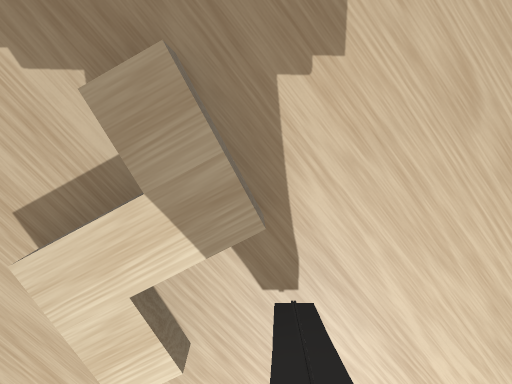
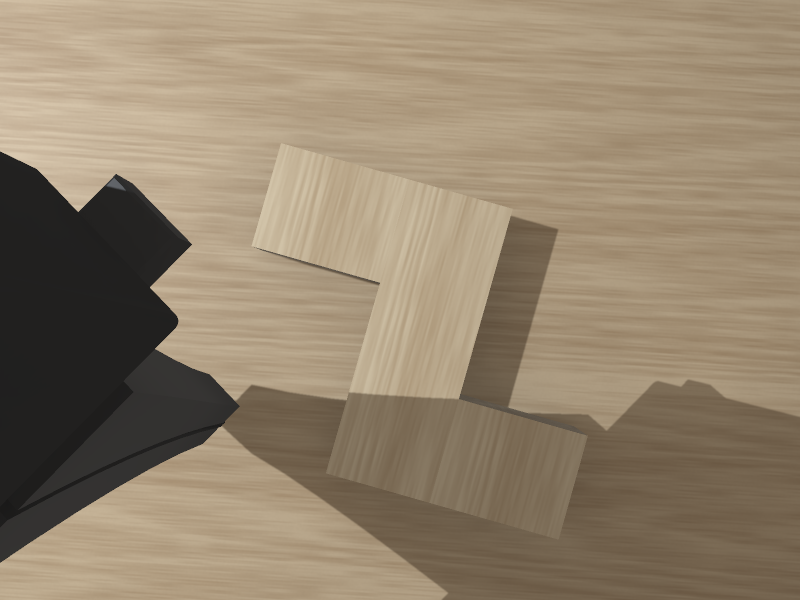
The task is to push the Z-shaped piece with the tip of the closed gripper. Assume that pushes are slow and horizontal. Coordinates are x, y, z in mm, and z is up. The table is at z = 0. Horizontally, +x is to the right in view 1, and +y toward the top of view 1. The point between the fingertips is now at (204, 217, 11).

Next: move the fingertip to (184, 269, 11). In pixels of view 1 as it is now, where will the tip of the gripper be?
(239, 182)

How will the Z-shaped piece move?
It slides, and turns counterclockwise by about 20° (seen from above).
